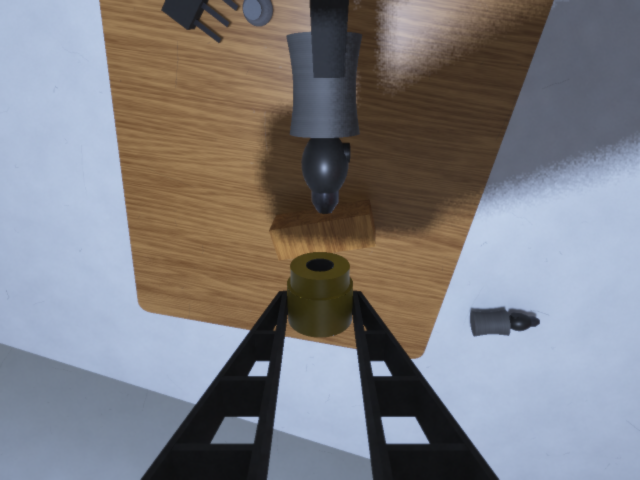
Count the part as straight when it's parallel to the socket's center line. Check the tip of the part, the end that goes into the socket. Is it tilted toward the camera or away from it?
Toward the camera

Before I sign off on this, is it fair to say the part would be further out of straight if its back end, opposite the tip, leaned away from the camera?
Yes

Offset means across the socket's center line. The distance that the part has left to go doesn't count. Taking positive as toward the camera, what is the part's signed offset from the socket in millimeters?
-1.5 mm

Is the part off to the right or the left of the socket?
It's off to the right.

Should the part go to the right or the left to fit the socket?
It should go to the left.

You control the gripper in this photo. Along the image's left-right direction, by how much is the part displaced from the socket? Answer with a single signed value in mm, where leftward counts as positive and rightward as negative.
-1.8 mm
